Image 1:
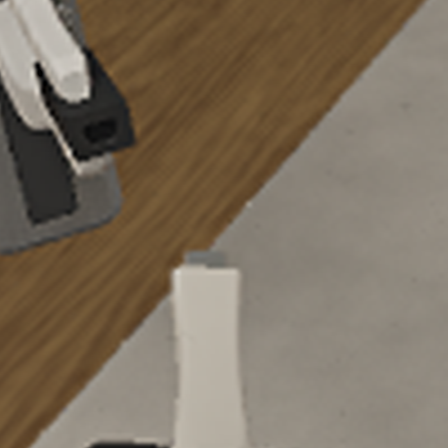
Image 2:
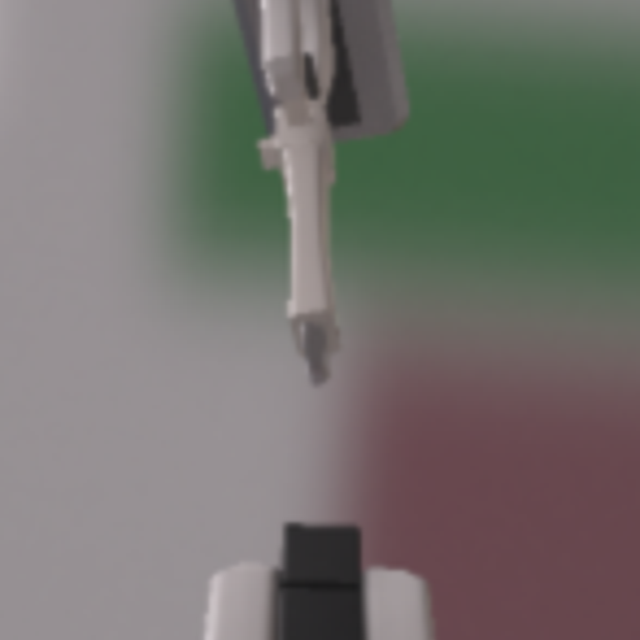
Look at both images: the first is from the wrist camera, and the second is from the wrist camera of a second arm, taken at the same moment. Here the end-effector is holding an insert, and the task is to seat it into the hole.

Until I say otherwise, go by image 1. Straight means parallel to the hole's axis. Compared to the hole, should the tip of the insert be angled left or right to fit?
Left.
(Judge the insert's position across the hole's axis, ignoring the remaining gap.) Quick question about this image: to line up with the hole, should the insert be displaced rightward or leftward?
It should be displaced leftward.
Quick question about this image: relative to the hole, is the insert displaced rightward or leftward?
It's displaced rightward.
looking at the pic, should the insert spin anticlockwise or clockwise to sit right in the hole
anticlockwise
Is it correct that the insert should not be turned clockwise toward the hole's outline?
Yes
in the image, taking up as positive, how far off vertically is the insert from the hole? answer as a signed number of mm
+1 mm
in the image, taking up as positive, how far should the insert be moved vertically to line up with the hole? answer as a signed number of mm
-1 mm
